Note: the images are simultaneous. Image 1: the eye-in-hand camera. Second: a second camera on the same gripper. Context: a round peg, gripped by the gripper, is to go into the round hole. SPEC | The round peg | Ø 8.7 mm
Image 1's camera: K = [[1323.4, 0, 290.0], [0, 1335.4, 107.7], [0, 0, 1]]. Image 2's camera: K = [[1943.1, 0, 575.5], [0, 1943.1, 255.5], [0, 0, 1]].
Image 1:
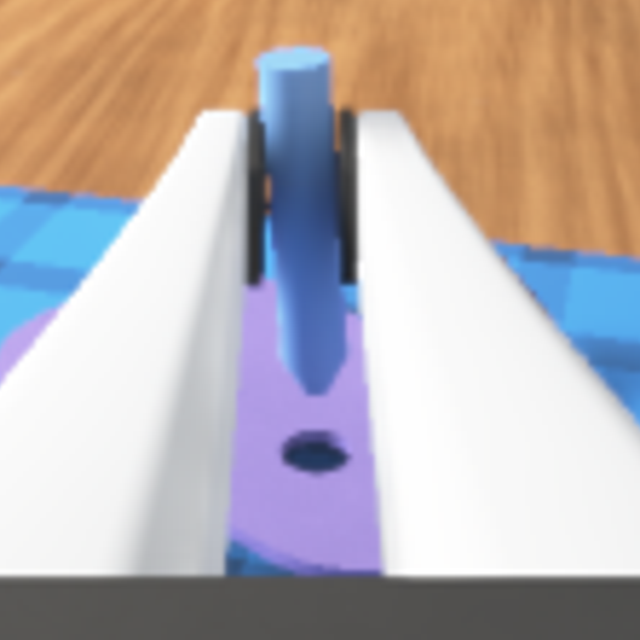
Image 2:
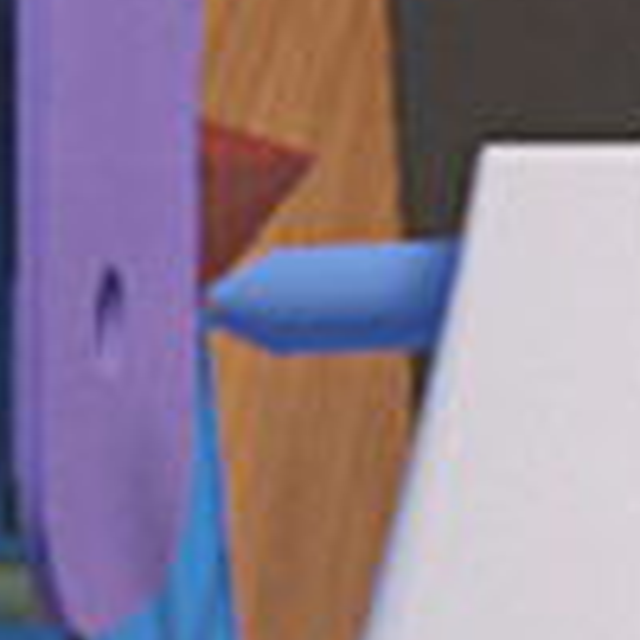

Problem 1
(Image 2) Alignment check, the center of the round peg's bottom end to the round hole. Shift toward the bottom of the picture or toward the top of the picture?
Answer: down

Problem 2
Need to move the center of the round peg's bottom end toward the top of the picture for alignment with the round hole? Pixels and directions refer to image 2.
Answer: no

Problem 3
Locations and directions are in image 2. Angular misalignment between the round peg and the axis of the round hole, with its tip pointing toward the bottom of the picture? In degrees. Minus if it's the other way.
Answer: 4

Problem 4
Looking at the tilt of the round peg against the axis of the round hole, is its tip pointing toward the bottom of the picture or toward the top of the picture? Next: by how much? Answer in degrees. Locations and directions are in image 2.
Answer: 4° down

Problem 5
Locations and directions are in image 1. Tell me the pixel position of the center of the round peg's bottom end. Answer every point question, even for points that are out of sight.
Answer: (316, 390)

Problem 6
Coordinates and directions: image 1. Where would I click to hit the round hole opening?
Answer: (316, 451)

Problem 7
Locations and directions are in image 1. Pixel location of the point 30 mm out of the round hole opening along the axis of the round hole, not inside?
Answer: (316, 242)

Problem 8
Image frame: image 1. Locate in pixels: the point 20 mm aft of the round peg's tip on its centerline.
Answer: (307, 249)

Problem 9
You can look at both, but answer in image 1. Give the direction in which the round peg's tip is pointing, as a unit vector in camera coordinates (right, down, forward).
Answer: [0.07, 0.94, 0.32]

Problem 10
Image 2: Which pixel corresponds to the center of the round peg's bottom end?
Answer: (210, 307)

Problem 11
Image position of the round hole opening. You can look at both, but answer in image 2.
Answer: (110, 322)

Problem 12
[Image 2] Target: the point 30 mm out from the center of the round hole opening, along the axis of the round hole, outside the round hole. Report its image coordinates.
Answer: (482, 327)

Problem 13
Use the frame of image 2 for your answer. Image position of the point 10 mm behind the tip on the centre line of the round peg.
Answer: (332, 301)

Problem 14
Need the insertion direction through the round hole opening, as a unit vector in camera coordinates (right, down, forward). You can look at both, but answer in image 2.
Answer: [-1.00, -0.01, 0.02]

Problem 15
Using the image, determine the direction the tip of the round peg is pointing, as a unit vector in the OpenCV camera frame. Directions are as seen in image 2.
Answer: [-1.00, 0.05, 0.04]

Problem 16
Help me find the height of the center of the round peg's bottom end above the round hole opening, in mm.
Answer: 7.8

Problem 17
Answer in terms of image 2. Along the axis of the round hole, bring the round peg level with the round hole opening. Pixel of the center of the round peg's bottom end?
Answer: (115, 306)

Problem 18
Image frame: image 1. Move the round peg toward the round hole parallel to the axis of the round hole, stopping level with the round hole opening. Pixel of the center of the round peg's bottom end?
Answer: (316, 441)

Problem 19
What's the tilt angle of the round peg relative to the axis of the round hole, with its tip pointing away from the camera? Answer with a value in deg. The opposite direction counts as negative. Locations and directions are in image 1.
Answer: -2
